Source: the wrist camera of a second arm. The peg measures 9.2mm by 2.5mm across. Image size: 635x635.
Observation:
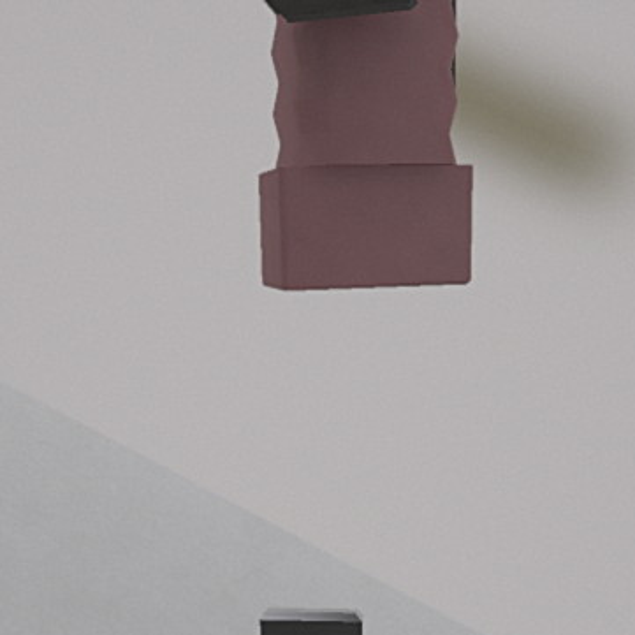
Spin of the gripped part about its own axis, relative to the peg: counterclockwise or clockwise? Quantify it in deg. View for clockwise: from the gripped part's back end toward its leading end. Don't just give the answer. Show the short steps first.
Across its leading end, its midline runs from (271, 288) to (452, 282)
Matched to the peg, that would run from (270, 287) to (458, 283)
So it's rolled about 19° counterclockwise
=> 19° counterclockwise
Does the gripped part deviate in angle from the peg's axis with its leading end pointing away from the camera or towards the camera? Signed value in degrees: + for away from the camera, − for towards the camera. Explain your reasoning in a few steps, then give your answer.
Leading end at (363, 285)
20 mm back along its center line: (361, 38)
If it were straight, that would be at (363, 46)
The difference has a component of 9.9 px towards the camera
At about 3.92 px/mm, that's 9.9 / 3.92 = 2.5 mm
Its back end leans asin(2.5 / 20) = 7° that way, so its leading end points away from the camera
=> +7
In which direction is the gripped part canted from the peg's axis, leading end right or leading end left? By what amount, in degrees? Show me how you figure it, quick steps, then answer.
Leading end at (363, 285)
20 mm back along its center line: (361, 38)
If it were straight, that would be at (363, 46)
The difference has a component of 2.6 px left
At about 12.0 px/mm, that's 2.6 / 12.0 = 0.2 mm
Its back end leans asin(0.2 / 20) = 1° that way, so its leading end points right
=> 1° right
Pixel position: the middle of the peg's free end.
(311, 610)
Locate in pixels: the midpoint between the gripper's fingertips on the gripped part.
(371, 50)
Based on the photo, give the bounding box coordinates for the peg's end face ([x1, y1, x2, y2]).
[267, 607, 356, 612]
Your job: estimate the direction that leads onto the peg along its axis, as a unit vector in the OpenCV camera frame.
[0.01, 0.99, 0.11]
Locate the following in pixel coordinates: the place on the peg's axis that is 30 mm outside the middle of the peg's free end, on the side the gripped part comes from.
(309, 273)
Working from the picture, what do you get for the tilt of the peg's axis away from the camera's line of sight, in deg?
75
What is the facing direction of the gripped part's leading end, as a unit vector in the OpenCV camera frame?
[0.03, 0.97, 0.23]
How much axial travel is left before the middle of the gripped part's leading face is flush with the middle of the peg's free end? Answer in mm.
28.9 mm
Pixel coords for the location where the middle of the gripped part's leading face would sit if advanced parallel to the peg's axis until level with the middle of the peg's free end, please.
(364, 610)
